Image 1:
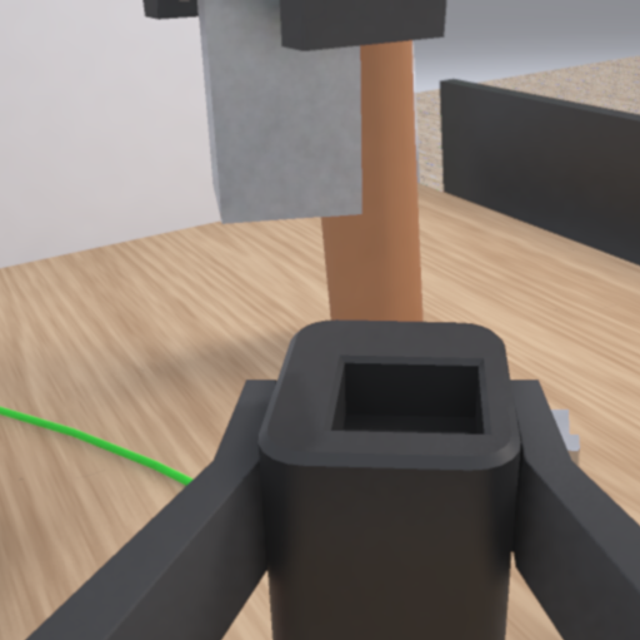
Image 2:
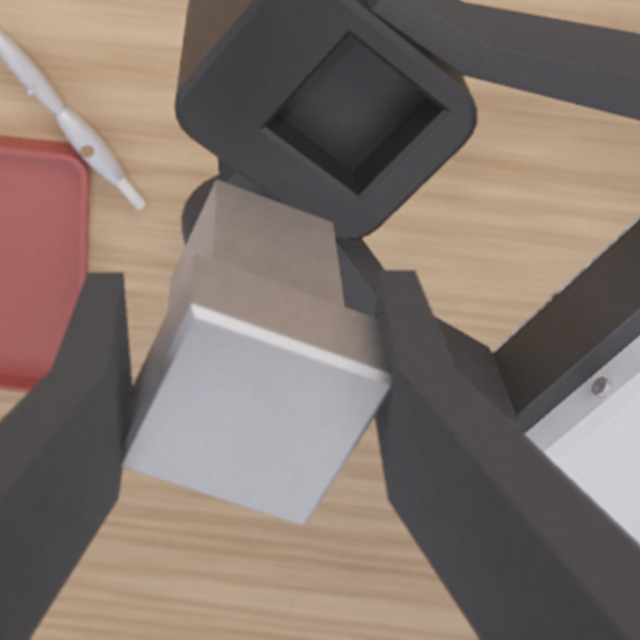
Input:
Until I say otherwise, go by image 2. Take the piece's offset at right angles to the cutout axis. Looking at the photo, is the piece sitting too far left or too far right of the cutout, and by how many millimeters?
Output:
Too far left, 21.3 mm
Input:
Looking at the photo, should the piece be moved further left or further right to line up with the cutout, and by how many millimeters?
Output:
Further right, 21.3 mm
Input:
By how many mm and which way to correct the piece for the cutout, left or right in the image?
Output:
21.3 mm right
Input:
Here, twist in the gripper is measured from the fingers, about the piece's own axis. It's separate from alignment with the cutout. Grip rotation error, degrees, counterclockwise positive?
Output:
-24°
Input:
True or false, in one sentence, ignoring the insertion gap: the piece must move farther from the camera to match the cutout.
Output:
False, it must not move farther from the camera.
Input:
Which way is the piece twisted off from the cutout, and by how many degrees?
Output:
Counterclockwise, 16°
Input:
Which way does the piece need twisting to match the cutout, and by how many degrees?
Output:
Clockwise, 16°
